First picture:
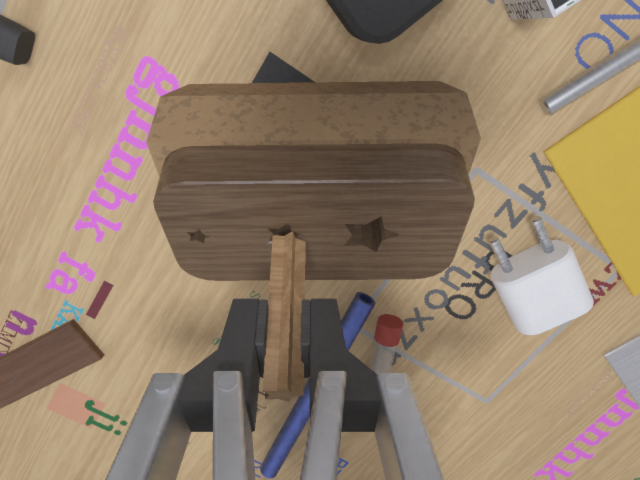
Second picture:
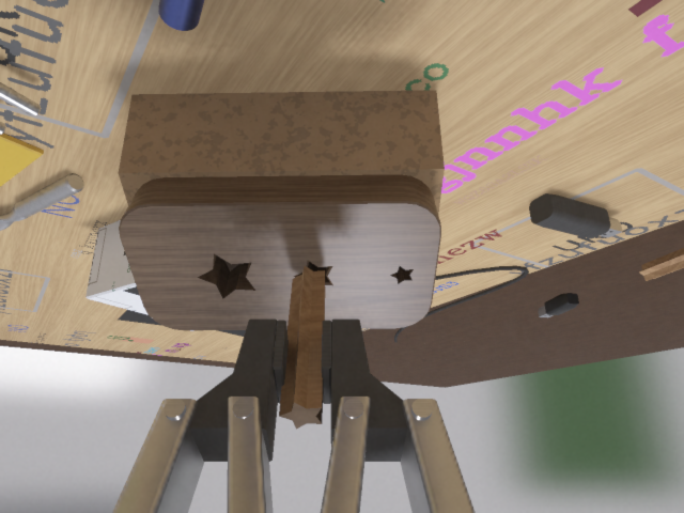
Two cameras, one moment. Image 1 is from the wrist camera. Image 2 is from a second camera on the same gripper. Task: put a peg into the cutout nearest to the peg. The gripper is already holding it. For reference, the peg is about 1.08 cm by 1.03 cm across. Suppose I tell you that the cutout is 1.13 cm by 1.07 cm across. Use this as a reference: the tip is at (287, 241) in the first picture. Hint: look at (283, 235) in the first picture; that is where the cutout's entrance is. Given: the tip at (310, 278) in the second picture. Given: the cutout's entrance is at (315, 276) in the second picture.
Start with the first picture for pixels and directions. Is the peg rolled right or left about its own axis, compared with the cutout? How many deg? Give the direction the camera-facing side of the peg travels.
right, 1°
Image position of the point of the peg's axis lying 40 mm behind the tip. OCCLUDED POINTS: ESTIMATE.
(282, 359)
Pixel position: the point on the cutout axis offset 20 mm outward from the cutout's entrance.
(280, 289)
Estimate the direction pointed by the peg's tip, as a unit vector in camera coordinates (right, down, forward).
[0.00, -0.79, 0.61]
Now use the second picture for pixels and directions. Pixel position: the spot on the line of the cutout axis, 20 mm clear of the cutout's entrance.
(313, 321)
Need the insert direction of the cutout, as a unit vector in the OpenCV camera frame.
[0.00, -0.62, 0.79]
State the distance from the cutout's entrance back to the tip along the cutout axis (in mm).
1.9 mm
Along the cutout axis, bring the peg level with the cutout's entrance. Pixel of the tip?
(310, 274)
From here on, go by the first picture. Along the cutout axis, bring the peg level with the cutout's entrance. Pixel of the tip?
(288, 236)
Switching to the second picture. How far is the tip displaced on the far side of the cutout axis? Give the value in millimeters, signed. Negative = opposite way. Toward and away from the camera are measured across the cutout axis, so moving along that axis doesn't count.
-0.5
